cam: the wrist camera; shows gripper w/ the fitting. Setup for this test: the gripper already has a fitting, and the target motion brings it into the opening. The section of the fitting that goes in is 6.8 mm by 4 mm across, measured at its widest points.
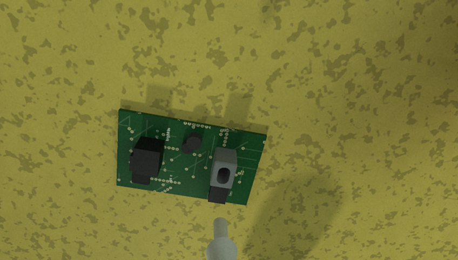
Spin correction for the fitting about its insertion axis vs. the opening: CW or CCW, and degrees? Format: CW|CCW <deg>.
CW 11
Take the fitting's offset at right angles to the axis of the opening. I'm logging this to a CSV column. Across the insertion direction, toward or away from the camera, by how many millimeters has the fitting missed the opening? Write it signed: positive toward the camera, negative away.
-3
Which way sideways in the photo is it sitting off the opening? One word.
left
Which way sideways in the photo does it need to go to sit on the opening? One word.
right
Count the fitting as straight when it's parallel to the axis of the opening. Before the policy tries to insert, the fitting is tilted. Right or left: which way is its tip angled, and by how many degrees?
Left, 4 degrees
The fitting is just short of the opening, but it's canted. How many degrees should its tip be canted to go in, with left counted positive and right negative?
-4°
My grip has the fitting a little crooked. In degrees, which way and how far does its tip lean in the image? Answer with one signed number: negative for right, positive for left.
4°
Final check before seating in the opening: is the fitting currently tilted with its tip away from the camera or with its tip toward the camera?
It is tilted with its tip 7° toward the camera.
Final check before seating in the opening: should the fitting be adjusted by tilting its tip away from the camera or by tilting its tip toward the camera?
It should be adjusted by tilting its tip 7° away from the camera.
